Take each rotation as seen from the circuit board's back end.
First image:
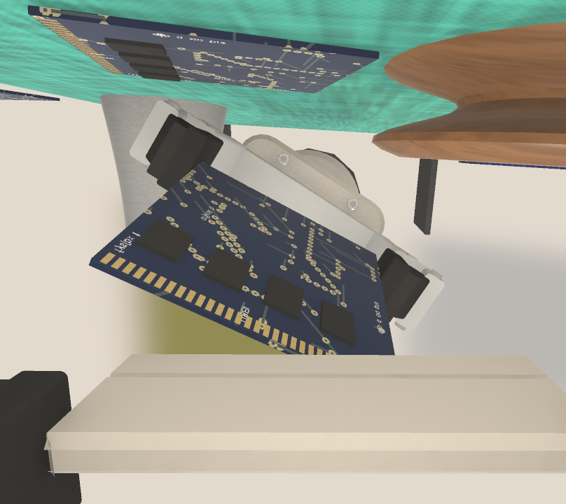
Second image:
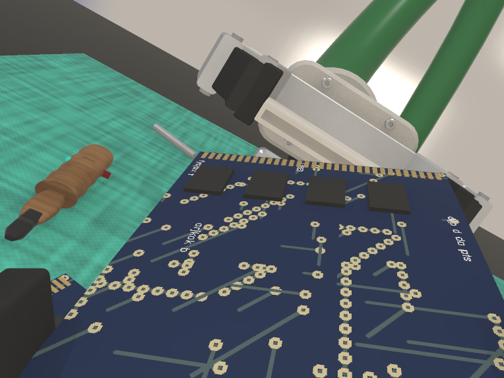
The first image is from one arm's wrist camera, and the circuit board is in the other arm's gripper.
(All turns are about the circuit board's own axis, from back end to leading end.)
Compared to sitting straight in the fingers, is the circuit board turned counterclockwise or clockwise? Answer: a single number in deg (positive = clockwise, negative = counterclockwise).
2

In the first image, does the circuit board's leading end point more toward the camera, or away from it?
Toward

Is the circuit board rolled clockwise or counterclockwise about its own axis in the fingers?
Clockwise
